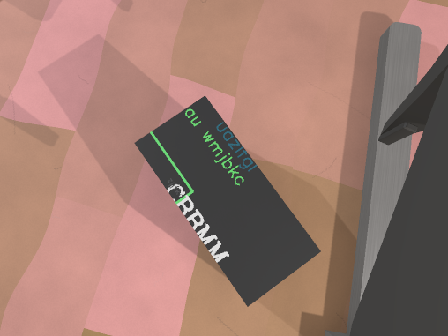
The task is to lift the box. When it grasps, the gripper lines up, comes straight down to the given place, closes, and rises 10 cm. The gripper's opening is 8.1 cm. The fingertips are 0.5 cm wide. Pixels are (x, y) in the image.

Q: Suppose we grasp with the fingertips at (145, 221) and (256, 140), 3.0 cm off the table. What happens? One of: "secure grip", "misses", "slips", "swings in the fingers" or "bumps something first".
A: secure grip
